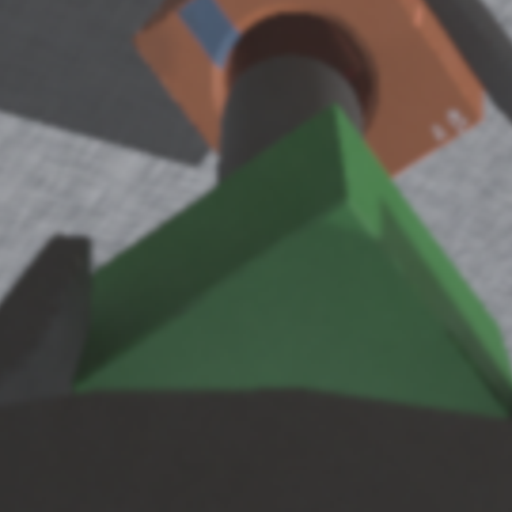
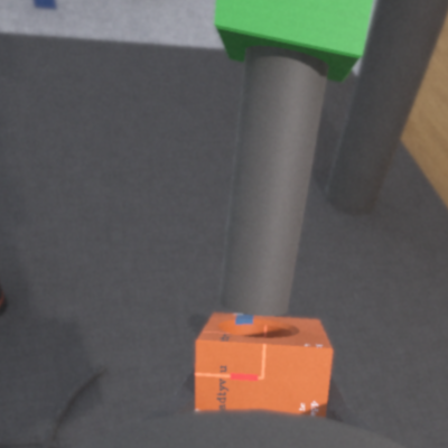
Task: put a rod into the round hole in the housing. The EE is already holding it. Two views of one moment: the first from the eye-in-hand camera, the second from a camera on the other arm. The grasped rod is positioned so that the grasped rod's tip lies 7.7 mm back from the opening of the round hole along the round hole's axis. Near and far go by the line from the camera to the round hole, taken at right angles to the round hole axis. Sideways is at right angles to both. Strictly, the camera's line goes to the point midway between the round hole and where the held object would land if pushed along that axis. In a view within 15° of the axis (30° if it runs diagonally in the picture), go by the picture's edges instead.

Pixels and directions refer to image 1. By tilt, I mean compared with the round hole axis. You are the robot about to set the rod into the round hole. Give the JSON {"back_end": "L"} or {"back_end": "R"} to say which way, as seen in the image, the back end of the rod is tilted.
{"back_end": "R"}
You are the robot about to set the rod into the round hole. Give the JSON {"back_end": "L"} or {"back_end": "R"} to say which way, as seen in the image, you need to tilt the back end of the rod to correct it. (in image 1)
{"back_end": "L"}
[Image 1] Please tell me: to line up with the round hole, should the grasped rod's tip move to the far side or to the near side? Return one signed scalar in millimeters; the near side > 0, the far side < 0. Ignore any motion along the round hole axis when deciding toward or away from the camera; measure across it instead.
+3.5
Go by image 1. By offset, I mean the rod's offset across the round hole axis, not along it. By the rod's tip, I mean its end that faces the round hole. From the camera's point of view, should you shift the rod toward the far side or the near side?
The near side
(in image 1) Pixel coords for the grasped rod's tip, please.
[290, 124]
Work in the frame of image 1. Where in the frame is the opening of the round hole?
[295, 87]
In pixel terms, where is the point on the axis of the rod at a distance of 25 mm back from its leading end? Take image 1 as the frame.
[294, 179]
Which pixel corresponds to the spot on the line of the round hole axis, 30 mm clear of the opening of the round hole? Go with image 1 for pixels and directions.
[273, 144]
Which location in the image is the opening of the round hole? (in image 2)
[258, 327]
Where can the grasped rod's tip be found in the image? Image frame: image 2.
[253, 305]
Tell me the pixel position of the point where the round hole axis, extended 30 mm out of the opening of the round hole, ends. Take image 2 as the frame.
[264, 230]
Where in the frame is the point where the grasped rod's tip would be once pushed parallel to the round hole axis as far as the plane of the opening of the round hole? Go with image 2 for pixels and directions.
[252, 329]
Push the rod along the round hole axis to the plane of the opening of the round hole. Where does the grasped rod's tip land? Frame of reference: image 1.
[296, 110]
